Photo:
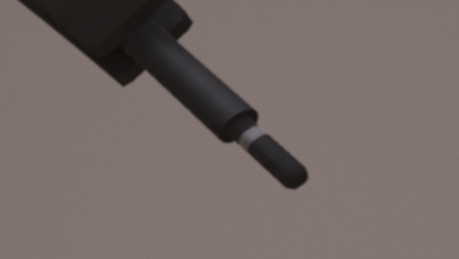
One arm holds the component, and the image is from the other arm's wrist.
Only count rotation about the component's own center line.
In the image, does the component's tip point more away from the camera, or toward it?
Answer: Toward

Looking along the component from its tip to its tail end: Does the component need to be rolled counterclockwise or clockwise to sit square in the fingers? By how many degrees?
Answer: Counterclockwise, 15 deg
